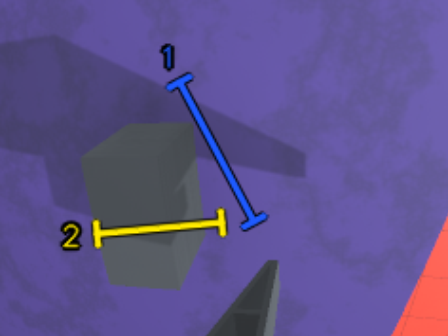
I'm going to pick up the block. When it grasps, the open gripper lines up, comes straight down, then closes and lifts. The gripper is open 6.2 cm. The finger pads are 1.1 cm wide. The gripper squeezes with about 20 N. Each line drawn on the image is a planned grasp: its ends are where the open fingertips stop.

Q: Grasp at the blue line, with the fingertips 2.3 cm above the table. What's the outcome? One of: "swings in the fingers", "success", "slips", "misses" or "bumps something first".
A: misses
